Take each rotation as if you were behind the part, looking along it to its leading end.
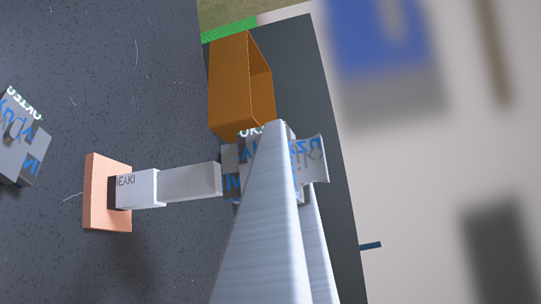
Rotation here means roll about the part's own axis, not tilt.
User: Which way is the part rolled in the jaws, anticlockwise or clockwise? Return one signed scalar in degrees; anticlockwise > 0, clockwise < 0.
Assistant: 30.5
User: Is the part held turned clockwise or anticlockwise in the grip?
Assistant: anticlockwise
